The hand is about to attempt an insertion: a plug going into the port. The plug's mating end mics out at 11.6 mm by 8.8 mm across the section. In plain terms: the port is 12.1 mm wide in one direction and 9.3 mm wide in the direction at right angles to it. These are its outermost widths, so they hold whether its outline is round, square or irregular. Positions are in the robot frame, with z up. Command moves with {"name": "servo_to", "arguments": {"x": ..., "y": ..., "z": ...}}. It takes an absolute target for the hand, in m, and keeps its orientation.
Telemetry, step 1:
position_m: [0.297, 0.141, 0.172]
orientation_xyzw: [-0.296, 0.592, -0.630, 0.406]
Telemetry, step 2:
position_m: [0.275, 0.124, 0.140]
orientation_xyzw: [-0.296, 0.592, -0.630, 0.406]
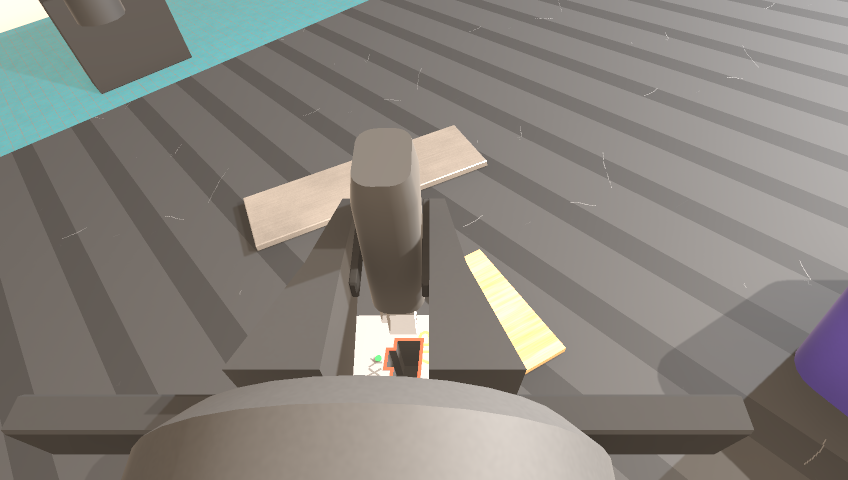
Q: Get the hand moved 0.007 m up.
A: {"name": "servo_to", "arguments": {"x": 0.275, "y": 0.124, "z": 0.147}}
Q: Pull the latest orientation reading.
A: [-0.296, 0.592, -0.630, 0.406]
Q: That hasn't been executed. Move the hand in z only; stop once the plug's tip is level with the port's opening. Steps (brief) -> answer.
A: Now at [0.275, 0.124, 0.140]
Move by [0.000, 0.000, -0.024]
x: 0.275 + 0.000 = 0.275
y: 0.124 + 0.000 = 0.124
z: 0.140 - 0.024 = 0.116
So: {"name": "servo_to", "arguments": {"x": 0.275, "y": 0.124, "z": 0.116}}
